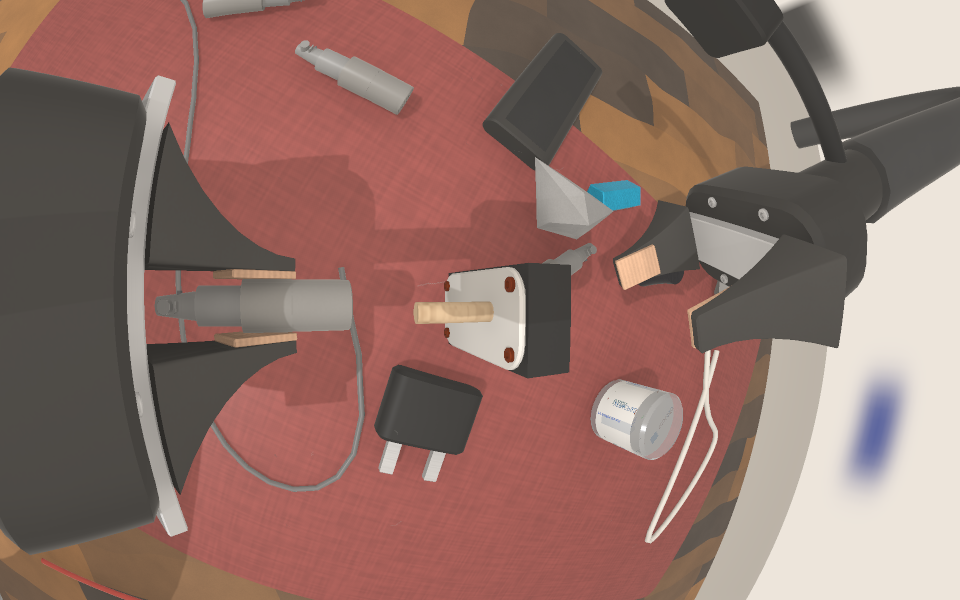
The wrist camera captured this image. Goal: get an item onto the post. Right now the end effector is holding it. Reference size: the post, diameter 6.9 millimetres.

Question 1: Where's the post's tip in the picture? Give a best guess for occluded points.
(416,313)

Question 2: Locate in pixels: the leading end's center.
(348,304)

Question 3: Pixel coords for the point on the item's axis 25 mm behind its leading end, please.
(270,305)

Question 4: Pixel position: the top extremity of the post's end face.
(415,302)

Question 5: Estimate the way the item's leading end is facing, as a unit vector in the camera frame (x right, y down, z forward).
[0.85, 0.00, 0.52]

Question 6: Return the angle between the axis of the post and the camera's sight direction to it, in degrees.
77 degrees

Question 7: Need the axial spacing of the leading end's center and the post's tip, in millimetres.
21 mm

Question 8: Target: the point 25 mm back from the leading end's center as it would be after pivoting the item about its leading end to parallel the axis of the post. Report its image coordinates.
(271,304)

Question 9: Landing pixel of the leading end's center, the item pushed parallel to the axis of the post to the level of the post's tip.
(412,304)

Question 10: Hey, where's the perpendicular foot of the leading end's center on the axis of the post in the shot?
(349,313)

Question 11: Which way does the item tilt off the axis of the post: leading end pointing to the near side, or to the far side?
Far side

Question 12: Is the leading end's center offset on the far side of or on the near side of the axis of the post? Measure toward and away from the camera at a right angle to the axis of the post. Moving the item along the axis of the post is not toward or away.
Far side

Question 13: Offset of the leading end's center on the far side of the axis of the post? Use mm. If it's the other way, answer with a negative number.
4

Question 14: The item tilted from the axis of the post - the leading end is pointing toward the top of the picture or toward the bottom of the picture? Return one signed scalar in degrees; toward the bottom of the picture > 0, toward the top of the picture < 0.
-1

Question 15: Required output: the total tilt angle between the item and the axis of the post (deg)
8 degrees
